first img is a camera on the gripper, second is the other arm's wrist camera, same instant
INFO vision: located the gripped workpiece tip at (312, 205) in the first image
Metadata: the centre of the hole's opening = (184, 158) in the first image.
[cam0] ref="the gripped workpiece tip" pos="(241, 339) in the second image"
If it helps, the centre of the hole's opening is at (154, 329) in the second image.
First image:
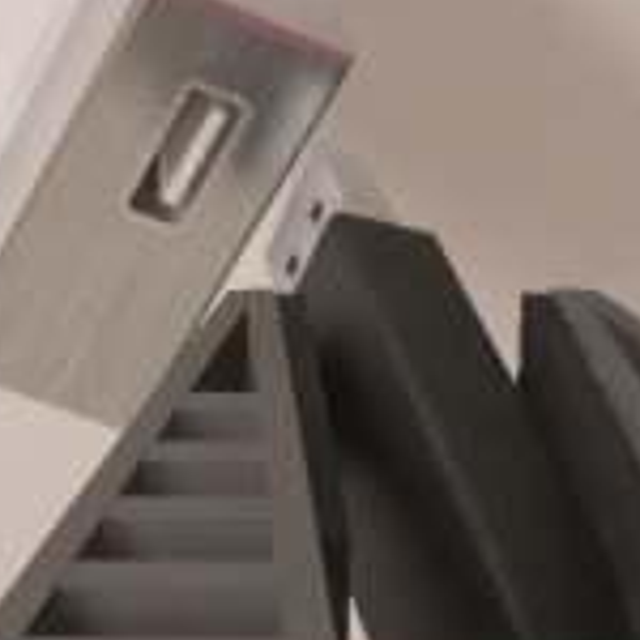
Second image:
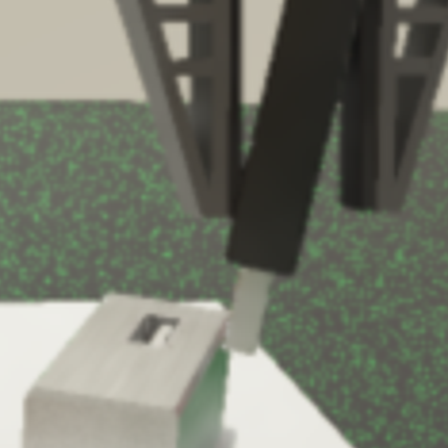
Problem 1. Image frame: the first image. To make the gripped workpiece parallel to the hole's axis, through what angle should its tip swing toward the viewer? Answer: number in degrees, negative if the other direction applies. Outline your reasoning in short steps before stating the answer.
If it were straight, the gripped workpiece would be seen about 33° from end-on
It's seen about 37° from end-on
Its tail end leans 37 - 33 = 4° away from the viewer, so its tip points toward the viewer
Final answer: -4

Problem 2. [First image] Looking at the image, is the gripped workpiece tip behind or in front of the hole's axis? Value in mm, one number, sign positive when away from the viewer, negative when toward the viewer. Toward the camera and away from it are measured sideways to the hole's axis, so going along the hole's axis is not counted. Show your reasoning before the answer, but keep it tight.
The first image: tip at (312, 205), hole at (184, 158)
The second image: tip at (241, 339), hole at (154, 329)
Let g be the gap along the axis, d the offset away from the first image's camera, and s the offset to the right in the first image
s ≈ 9.7 mm
In the first image it looks 5.5 mm out along the axis: 0.5 g + 0.86 d - 0.06 s = 5.5
In the second image it looks -0.2 mm out along the axis: 0.95 g - 0.29 d + 0.15 s = -0.2
Solving: g = 0.4 mm, d = 6.9 mm
Final answer: 6.9

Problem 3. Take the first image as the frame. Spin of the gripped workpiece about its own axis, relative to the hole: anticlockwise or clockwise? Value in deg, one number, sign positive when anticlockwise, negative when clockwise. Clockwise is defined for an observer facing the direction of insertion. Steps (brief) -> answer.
Across its tip, its midline runs from (288, 199) to (335, 211)
Matched to the hole, that would run from (289, 197) to (334, 213)
So it's rolled about 6° anticlockwise
Final answer: 6

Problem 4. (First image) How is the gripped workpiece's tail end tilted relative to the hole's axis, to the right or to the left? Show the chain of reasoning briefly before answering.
Tip at (312, 205)
30 mm back along its center line: (419, 451)
If it were straight, that would be at (376, 439)
The difference has a component of 40.7 px to the right
At about 14.63 px/mm, that's 40.7 / 14.63 = 2.8 mm
Its tail end leans asin(2.8 / 30) = 5° that way, so its tip points to the left
Final answer: Right

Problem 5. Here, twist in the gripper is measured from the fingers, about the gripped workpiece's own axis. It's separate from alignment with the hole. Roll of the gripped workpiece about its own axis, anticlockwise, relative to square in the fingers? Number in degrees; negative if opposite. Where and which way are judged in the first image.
-21
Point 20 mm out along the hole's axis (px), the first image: (205, 298)
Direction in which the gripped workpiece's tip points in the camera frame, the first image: [-0.17, -0.40, 0.90]
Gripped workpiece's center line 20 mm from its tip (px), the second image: (274, 199)
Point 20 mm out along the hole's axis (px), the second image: (168, 187)
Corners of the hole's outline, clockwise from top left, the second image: (146, 313), (181, 319), (163, 347), (126, 341)
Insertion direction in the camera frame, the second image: [-0.11, 0.90, 0.41]
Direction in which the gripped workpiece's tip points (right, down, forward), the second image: [-0.22, 0.88, 0.41]
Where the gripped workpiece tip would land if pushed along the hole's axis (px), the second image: (240, 341)
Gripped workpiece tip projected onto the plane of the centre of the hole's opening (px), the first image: (311, 203)

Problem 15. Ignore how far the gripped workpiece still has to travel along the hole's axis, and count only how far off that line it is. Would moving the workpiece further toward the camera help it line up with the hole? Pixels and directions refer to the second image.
No

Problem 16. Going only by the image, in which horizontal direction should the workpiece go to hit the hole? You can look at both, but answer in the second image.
Leftward

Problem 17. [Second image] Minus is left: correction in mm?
-11.8 mm
